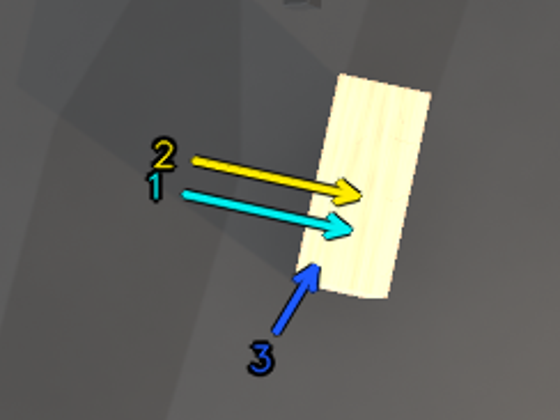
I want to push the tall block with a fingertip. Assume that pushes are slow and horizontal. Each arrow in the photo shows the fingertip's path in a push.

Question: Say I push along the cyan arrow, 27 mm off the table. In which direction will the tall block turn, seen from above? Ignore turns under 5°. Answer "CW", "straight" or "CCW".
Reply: CCW
